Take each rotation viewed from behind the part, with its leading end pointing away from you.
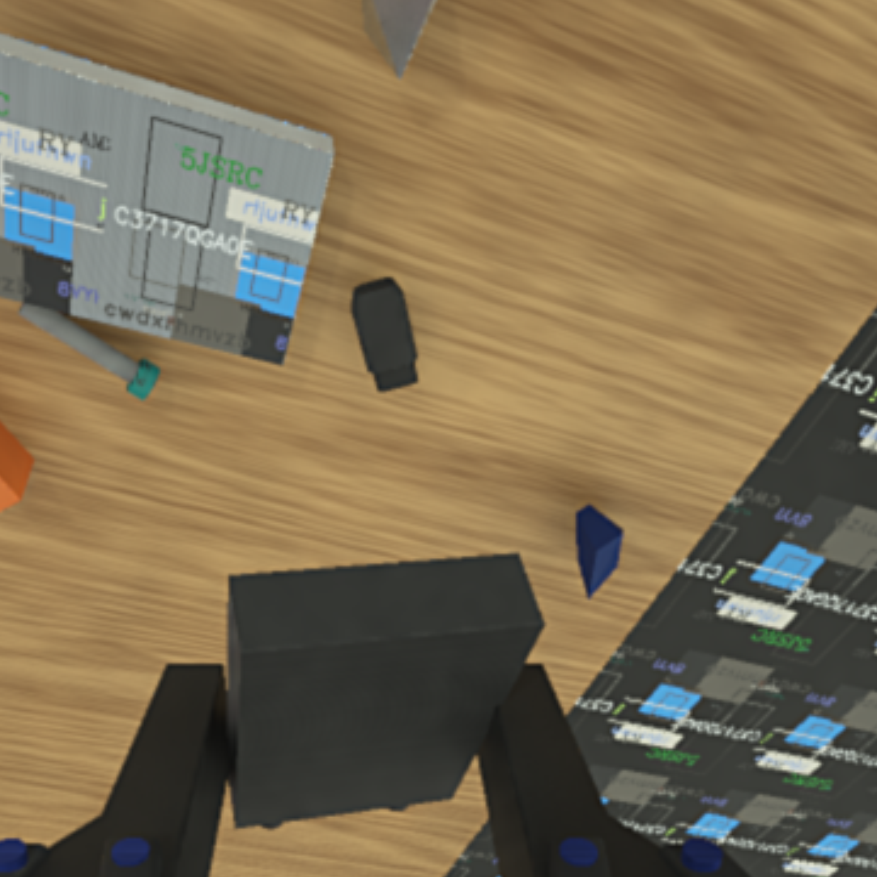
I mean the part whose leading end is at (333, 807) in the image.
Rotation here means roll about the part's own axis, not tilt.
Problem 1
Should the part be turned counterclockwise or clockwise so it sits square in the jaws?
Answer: clockwise

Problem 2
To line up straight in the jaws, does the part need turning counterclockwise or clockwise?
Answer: clockwise
